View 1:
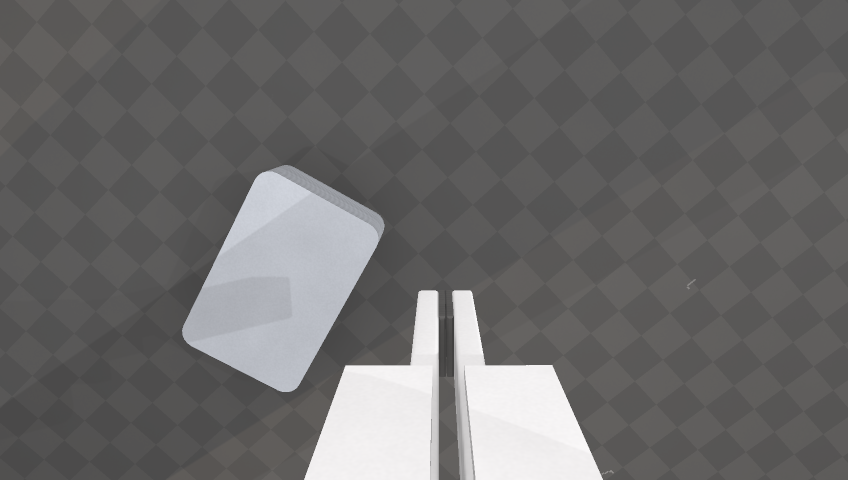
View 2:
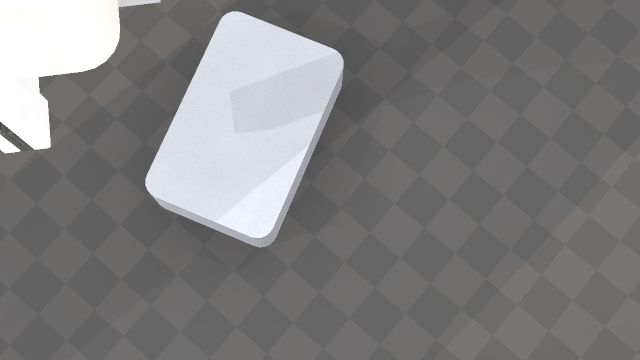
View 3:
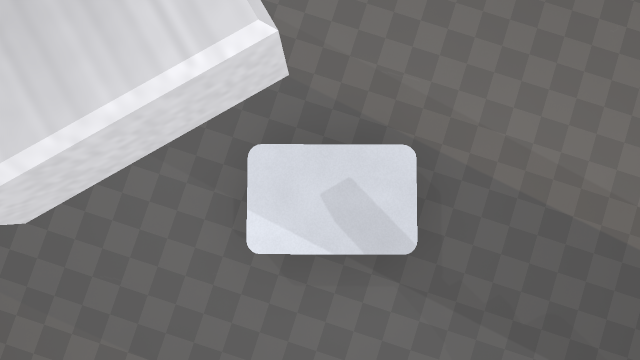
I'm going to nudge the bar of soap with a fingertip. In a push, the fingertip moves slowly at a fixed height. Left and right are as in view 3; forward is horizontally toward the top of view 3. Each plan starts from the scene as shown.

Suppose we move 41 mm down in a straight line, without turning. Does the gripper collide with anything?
No

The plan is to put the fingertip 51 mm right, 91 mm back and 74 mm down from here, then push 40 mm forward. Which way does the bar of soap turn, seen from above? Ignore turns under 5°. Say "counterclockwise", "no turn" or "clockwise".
counterclockwise

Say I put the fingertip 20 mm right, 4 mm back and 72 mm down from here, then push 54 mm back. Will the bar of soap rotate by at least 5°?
Yes

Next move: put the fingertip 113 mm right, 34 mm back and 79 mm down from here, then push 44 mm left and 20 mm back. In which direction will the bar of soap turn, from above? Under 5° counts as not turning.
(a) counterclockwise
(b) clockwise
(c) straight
b

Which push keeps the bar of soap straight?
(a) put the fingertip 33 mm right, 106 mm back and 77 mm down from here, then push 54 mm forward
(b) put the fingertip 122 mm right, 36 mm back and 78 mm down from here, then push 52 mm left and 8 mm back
(b)

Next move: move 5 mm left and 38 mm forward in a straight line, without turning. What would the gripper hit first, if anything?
Nothing

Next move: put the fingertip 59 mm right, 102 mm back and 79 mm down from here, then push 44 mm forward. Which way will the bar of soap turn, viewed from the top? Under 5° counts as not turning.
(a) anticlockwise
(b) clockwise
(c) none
a

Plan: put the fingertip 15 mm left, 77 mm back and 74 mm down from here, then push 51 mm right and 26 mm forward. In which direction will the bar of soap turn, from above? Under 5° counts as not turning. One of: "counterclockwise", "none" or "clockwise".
none

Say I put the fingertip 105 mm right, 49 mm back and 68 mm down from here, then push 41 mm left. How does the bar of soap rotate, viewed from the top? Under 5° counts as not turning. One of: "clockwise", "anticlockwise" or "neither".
neither
